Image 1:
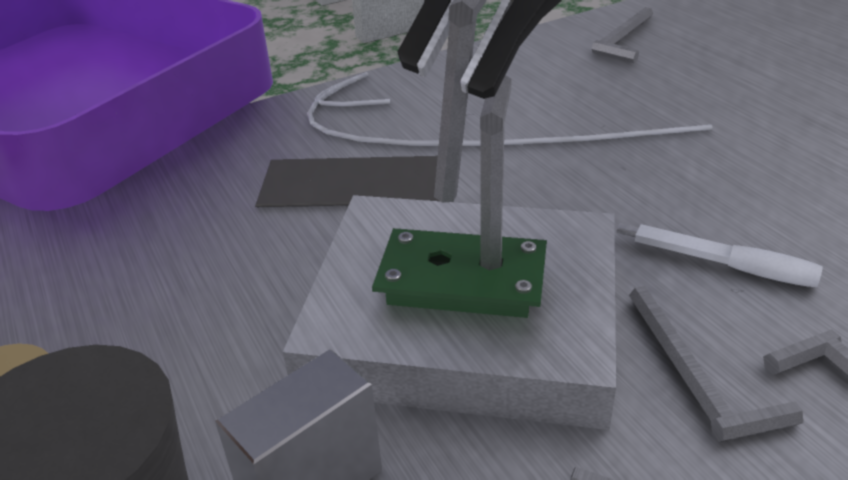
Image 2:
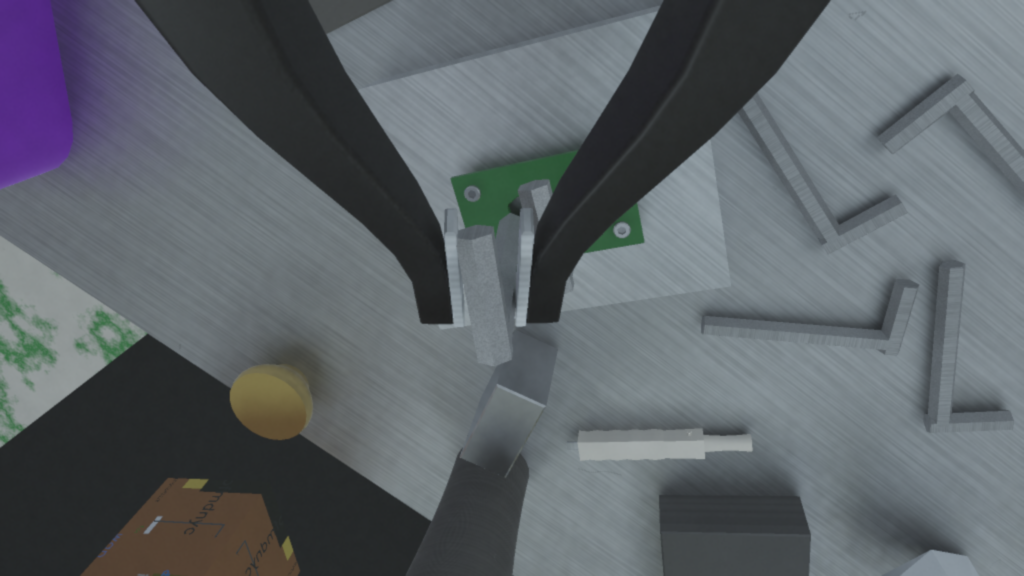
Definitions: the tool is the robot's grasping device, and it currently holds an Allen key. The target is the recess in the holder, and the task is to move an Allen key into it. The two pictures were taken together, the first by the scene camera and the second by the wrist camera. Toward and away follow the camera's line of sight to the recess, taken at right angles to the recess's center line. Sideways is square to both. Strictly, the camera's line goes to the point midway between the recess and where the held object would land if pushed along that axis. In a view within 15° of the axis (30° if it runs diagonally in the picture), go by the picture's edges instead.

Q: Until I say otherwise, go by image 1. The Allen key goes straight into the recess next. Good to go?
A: No. Swing the Allen key's rear end 6 deg left, pivoting on its tip. Twist it 7 deg counterclockwise, as seen from its rear end. Shift the Allen key 2.5 mm left and 2.6 mm to the near side. Then push it straight in.
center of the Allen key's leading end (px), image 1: (445, 197)
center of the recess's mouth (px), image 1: (439, 257)
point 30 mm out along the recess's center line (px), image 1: (436, 177)
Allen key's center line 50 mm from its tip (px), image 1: (460, 42)
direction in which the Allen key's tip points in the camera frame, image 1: [-0.06, 0.77, 0.63]
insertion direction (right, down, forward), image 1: [0.04, 0.79, 0.61]
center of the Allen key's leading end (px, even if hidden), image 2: (512, 225)
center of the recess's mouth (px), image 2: (520, 209)
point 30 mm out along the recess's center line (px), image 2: (502, 250)
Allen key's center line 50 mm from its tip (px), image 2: (496, 315)
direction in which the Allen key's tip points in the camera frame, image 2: [0.07, -0.42, 0.90]
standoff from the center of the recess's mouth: 21.1 mm
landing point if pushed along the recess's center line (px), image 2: (524, 198)
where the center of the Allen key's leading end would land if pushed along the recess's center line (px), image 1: (447, 252)

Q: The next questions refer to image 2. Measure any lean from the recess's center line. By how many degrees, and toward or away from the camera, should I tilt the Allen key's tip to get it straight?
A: 3 degrees, toward the camera.

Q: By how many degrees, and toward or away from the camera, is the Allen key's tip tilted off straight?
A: 3 degrees, away from the camera.
